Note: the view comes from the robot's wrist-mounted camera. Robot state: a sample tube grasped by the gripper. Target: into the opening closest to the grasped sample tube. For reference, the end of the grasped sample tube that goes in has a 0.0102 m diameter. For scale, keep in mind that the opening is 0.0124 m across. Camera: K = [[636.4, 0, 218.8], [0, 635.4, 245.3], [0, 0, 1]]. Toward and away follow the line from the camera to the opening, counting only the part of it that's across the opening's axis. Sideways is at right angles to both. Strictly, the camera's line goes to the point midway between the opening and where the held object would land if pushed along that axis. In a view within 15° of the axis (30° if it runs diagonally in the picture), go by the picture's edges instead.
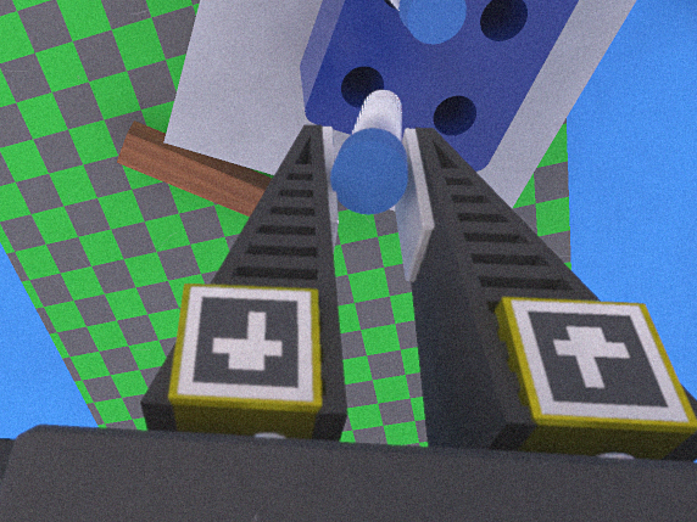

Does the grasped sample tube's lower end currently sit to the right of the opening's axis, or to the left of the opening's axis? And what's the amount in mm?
right, 3 mm
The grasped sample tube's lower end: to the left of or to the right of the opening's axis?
right
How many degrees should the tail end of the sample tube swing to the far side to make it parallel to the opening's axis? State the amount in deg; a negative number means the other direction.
+13
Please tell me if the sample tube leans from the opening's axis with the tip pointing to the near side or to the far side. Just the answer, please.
far side
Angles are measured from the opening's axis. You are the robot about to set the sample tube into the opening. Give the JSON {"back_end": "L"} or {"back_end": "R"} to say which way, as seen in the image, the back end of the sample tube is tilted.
{"back_end": "L"}
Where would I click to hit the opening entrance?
(362, 87)
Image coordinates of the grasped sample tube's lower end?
(381, 108)
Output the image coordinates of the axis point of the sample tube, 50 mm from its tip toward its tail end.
(374, 148)
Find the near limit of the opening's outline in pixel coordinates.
(354, 68)
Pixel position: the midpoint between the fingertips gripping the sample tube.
(362, 155)
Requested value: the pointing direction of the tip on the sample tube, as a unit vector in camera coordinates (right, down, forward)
[0.26, -0.35, 0.90]
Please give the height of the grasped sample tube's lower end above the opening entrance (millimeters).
20 mm
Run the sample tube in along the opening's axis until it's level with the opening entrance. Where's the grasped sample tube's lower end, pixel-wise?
(372, 86)
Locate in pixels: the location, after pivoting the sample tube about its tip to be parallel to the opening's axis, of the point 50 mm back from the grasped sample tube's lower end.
(417, 189)
